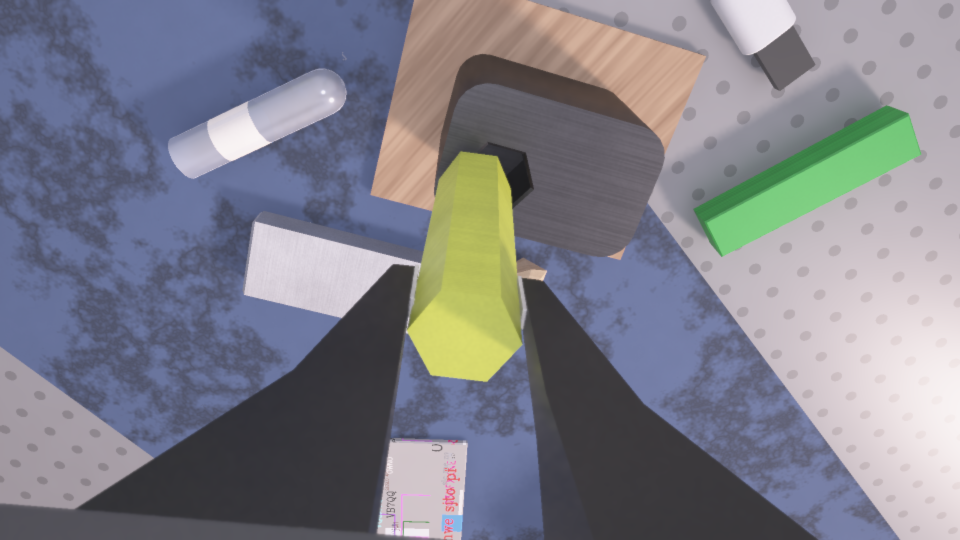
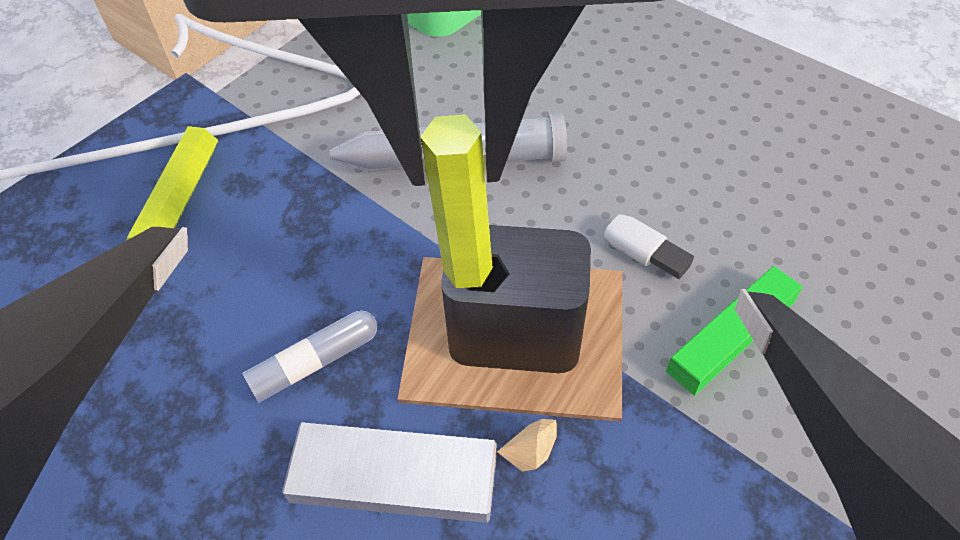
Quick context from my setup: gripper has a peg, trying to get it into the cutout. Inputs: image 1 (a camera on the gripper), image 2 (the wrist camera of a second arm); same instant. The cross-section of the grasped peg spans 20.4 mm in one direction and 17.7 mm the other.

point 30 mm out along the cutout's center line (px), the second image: (481, 227)
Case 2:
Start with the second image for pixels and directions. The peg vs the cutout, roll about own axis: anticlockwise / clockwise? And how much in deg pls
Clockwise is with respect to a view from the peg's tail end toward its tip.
8.5° anticlockwise
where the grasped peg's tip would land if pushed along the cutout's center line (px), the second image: (468, 274)
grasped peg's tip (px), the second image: (467, 269)
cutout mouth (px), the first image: (496, 179)
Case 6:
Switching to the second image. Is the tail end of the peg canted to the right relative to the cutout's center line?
no
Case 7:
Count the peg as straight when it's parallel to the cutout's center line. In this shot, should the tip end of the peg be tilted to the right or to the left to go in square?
It should be tilted to the left.
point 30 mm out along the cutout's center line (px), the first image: (502, 217)
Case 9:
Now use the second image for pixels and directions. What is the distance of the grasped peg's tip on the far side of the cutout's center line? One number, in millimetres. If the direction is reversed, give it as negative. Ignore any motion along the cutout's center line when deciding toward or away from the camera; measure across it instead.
-1
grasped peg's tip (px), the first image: (474, 184)
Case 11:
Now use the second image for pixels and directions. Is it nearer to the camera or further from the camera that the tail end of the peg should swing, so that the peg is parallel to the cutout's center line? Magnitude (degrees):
1.1° further
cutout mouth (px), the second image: (483, 272)
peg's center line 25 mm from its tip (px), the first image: (472, 217)
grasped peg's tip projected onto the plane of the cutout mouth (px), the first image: (474, 179)
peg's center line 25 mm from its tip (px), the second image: (463, 233)
